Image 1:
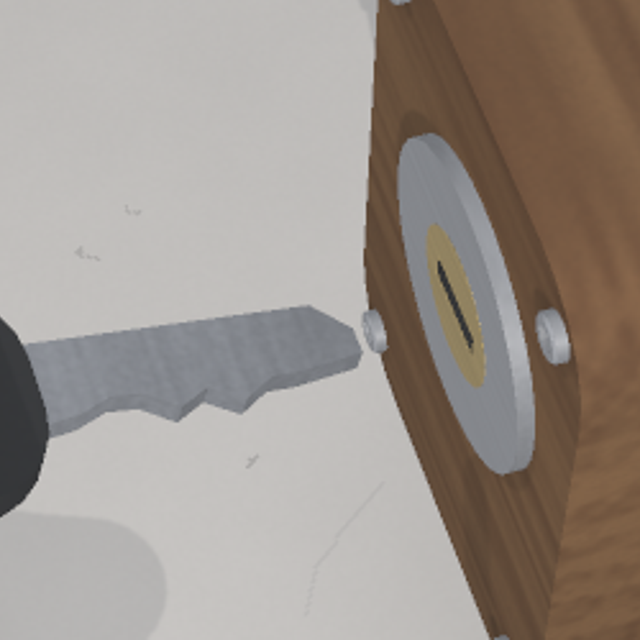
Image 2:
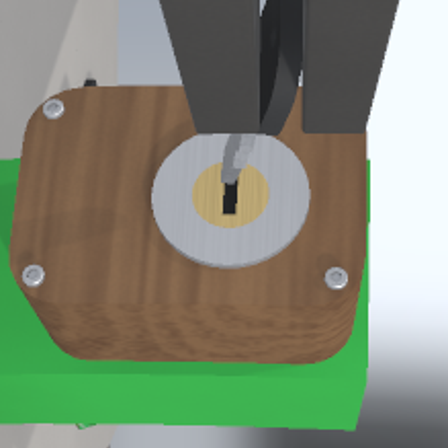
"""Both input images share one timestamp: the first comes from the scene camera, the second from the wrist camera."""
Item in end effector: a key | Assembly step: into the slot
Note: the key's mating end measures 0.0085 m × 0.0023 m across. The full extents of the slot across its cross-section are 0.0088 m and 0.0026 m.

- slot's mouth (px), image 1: (455, 305)
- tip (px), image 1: (354, 348)
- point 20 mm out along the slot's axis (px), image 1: (232, 365)
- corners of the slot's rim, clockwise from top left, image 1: (438, 256), (473, 339), (472, 355), (437, 272)
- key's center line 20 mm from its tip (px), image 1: (133, 379)
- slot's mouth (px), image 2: (230, 193)
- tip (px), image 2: (227, 177)
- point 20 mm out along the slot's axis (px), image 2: (225, 141)
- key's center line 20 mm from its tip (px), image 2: (249, 122)
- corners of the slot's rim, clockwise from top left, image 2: (224, 173), (238, 173), (236, 214), (222, 214)
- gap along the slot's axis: 9.6 mm
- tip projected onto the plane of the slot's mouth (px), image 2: (230, 200)
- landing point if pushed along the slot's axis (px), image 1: (461, 319)

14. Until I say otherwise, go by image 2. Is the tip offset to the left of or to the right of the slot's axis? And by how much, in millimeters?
0.2 mm left

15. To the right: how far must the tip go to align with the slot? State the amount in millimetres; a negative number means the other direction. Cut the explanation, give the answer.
0.2

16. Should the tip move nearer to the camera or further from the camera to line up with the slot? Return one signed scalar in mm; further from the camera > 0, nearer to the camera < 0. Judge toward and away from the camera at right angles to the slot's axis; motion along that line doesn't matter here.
1.5

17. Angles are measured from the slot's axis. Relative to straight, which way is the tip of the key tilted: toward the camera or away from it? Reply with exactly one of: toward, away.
away

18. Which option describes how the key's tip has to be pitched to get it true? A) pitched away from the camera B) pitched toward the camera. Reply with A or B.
B
